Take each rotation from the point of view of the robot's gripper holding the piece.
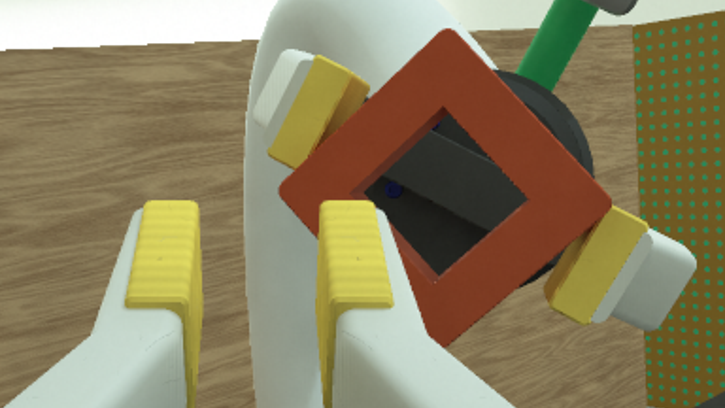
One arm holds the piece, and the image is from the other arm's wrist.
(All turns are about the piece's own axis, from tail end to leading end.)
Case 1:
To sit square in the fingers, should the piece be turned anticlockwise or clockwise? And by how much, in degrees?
19.4° clockwise
